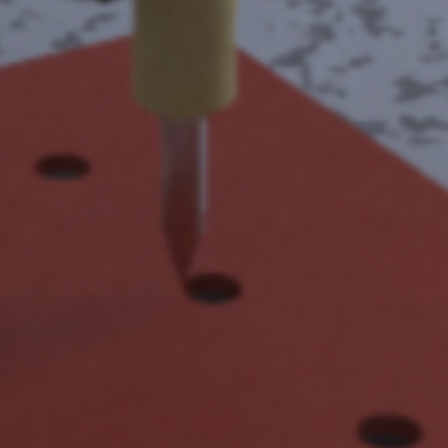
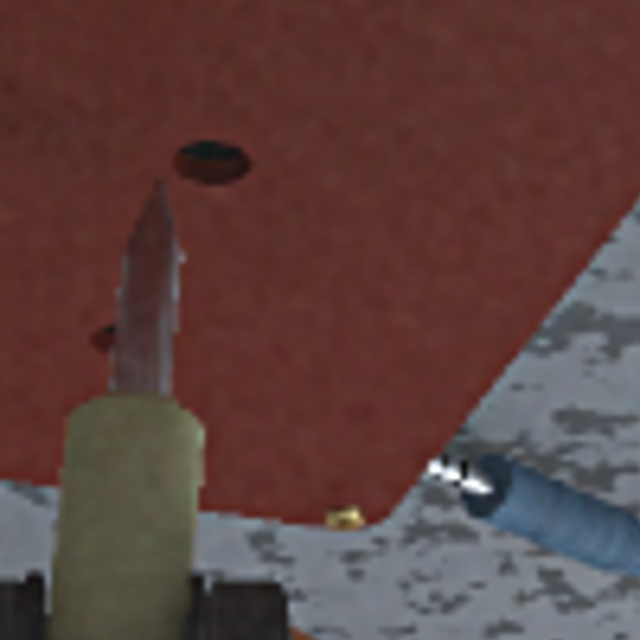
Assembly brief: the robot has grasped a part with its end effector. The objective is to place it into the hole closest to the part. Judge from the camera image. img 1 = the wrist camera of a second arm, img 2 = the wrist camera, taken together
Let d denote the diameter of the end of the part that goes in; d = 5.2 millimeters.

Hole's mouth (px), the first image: [212, 288]
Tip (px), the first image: [182, 281]
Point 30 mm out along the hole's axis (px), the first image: [218, 65]
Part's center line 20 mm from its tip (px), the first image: [183, 133]
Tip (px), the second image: [159, 181]
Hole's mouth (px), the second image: [211, 163]
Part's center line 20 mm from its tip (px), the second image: [141, 373]
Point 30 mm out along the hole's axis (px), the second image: [195, 454]
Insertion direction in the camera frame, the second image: [0.04, -0.83, 0.56]
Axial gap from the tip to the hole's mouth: 2.6 mm
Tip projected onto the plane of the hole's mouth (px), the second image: [161, 157]
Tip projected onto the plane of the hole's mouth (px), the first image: [181, 300]

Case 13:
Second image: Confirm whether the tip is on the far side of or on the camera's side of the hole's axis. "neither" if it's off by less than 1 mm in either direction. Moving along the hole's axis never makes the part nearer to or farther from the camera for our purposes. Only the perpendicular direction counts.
neither

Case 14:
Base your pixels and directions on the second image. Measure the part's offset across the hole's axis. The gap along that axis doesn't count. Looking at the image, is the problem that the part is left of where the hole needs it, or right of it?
It's left of it.

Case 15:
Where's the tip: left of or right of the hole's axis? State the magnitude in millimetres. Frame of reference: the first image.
Left, 3.6 mm

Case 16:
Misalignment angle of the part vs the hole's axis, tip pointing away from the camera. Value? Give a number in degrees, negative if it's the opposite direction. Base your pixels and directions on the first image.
0.9
